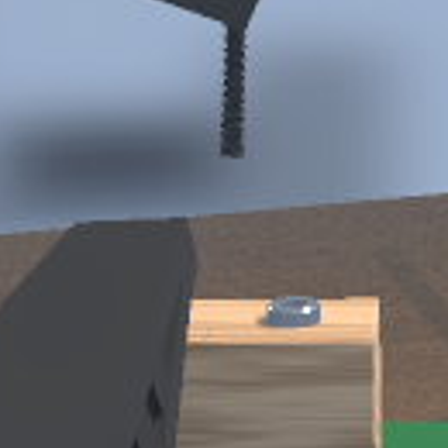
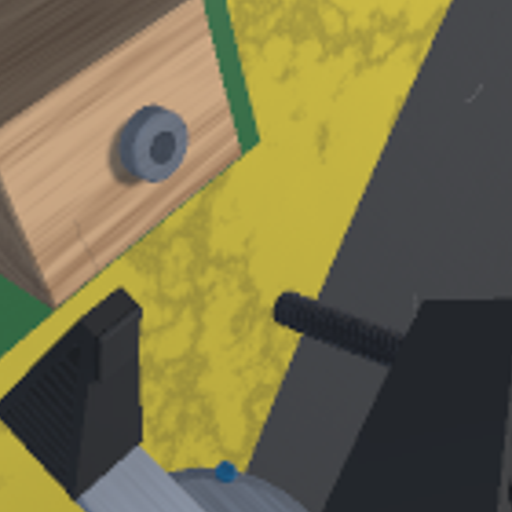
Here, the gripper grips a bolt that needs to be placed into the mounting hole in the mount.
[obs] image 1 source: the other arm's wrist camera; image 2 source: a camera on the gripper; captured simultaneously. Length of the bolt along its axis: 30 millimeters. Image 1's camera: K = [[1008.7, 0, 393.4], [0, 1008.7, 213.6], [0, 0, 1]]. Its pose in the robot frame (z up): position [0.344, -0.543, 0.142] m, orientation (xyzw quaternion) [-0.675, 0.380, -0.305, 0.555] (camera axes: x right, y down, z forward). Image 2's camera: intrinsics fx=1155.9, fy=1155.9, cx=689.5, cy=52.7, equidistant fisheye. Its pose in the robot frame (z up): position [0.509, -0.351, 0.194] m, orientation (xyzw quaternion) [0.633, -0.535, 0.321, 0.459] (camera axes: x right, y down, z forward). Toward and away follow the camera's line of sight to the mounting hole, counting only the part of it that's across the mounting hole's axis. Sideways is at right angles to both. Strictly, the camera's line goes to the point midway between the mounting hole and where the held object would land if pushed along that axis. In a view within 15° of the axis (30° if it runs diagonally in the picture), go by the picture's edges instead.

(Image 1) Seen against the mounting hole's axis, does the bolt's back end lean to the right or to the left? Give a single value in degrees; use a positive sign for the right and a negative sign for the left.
4

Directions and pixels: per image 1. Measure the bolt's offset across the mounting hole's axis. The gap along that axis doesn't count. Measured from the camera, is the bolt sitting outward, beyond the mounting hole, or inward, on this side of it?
Inward

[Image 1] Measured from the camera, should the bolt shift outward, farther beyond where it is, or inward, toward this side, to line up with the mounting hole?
Outward
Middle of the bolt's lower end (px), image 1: (232, 156)
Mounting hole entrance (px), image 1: (293, 303)
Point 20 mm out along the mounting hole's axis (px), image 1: (290, 185)
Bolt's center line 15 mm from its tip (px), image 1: (234, 59)
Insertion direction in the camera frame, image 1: [0.01, 0.98, 0.20]
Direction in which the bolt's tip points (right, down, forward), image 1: [-0.06, 0.98, 0.18]
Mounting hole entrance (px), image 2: (163, 147)
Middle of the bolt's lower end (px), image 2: (283, 306)
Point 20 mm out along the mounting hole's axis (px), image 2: (281, 200)
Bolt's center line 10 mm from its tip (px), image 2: (358, 335)
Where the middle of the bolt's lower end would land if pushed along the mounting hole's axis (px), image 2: (129, 227)
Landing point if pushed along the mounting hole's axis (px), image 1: (238, 314)
